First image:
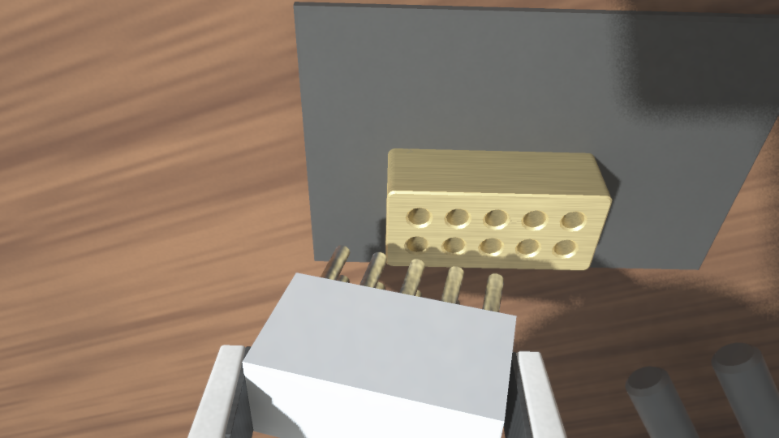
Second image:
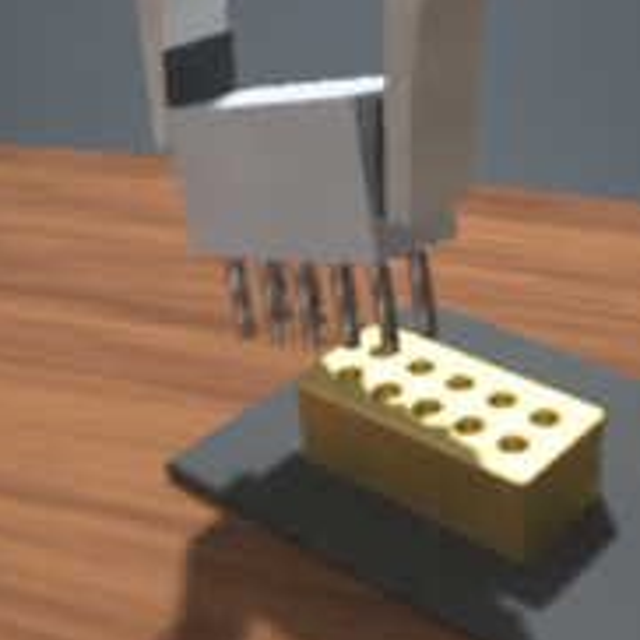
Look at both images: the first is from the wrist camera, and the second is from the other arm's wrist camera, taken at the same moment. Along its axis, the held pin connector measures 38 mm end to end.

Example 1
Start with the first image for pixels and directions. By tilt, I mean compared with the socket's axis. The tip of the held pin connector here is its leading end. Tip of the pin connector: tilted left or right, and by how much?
Right by 12°
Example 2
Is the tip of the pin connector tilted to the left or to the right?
The tip is tilted to the right.
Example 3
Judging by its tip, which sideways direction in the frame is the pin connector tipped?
Right
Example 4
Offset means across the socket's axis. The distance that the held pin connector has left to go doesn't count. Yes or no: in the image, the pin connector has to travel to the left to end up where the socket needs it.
No
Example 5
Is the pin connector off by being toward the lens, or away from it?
Away from the lens, 3.5 mm.
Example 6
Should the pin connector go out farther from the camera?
No
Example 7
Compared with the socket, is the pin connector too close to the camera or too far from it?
Too far
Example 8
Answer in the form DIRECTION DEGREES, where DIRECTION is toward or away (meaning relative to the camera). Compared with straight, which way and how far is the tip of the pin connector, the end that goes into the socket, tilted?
away 10
